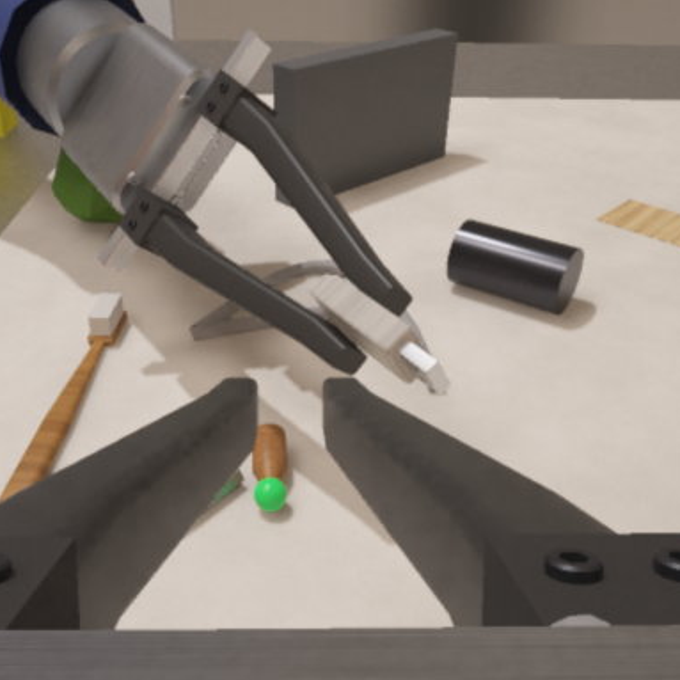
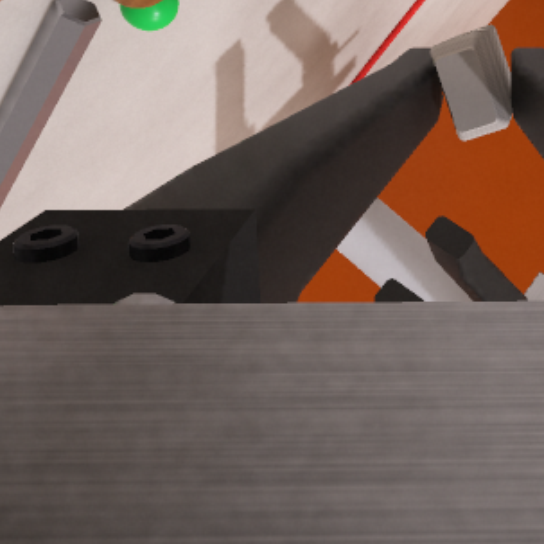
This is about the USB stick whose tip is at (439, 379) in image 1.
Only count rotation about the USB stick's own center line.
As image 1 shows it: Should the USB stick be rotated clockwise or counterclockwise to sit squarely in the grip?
Counterclockwise
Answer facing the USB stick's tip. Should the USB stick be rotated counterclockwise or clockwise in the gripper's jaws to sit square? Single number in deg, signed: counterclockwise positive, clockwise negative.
18
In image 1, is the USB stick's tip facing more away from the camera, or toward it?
Toward
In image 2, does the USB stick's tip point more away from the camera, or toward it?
Away
